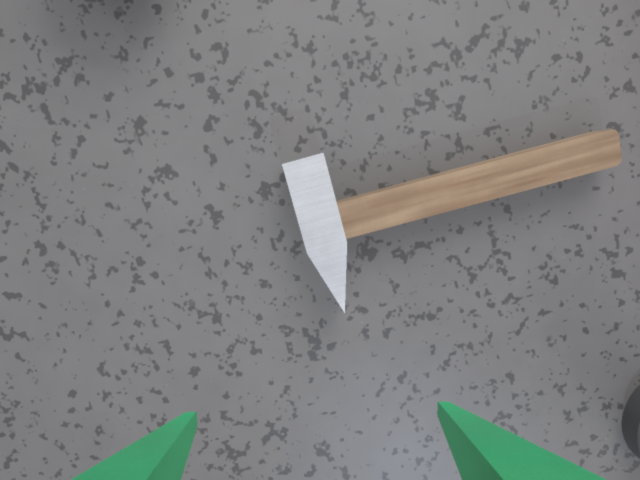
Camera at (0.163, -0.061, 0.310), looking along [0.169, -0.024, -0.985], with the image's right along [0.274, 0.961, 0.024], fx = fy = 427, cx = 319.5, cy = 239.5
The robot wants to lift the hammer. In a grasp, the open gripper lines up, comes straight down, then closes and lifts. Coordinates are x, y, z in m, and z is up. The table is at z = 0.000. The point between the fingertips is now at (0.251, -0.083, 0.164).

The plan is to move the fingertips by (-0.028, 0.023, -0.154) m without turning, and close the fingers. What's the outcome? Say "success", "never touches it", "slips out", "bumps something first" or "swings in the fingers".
success
